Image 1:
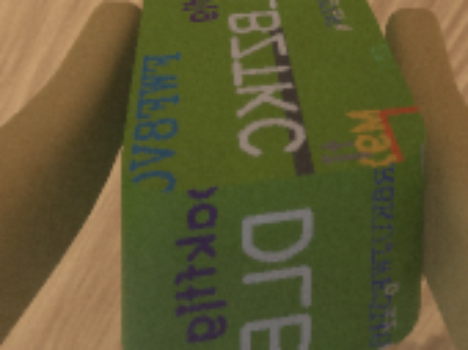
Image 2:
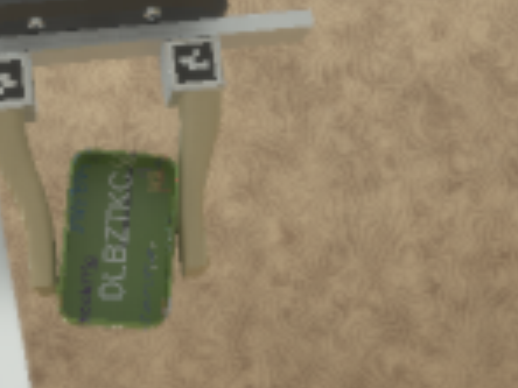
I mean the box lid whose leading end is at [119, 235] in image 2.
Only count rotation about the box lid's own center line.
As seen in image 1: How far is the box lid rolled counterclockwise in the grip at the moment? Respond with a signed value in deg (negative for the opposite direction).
+10.6

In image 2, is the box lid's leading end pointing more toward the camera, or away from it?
toward

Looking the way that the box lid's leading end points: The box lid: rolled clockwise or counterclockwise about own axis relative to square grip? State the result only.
counterclockwise

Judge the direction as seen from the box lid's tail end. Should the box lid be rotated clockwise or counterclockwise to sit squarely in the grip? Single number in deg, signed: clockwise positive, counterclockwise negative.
+10.6
